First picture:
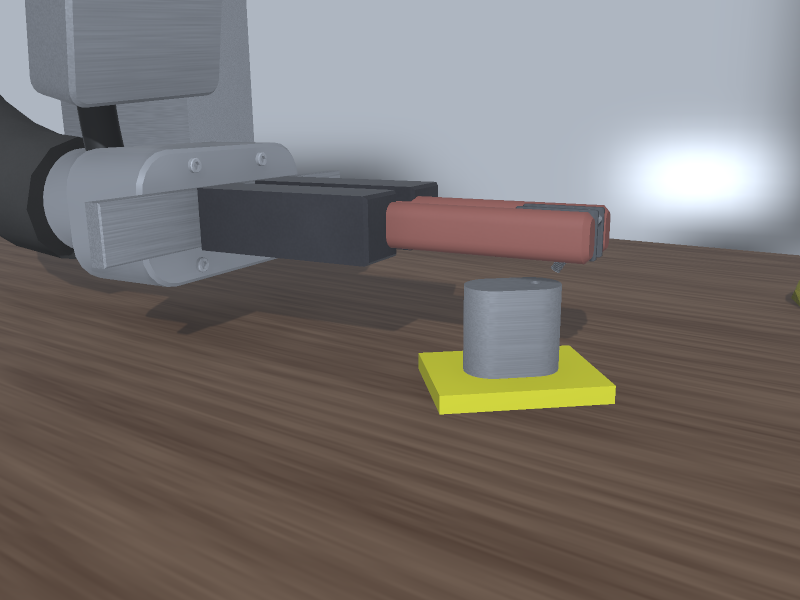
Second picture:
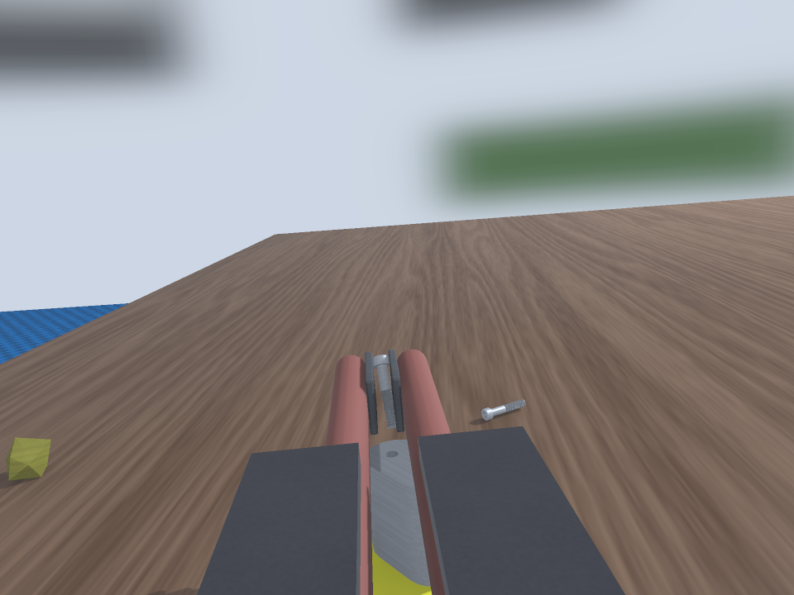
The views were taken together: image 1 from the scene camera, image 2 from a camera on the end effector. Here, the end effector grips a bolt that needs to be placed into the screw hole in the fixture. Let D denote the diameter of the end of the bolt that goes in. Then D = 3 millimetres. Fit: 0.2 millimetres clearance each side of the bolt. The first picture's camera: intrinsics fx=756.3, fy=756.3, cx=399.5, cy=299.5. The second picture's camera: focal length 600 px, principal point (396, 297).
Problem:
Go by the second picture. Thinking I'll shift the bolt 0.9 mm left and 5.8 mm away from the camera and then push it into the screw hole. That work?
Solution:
Not yet. That move goes the wrong way. Tilt the bolt's back end 5° right and 32° towards the camera, pivoting on its tip. Shift the bolt 0.9 mm left and 5.8 mm towards the camera. Then slide it straight in.
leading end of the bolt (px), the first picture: (554, 270)
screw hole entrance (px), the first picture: (535, 282)
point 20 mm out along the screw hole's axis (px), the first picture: (537, 212)
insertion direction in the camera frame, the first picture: [0.01, 0.97, 0.24]
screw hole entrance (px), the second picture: (391, 454)
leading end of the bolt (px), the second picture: (392, 427)
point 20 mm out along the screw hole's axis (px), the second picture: (384, 379)
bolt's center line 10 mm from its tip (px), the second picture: (385, 390)
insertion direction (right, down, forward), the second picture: [0.08, 0.97, 0.22]
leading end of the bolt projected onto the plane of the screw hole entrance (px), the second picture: (394, 443)
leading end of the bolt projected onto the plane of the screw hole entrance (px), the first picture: (554, 285)
